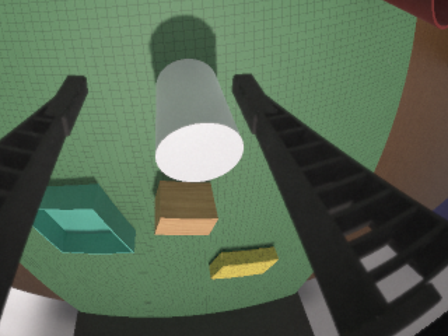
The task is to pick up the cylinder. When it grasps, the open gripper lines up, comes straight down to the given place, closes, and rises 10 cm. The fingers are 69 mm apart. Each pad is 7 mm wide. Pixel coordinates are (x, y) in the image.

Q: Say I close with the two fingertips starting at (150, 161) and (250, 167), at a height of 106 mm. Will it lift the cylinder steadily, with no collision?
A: No.
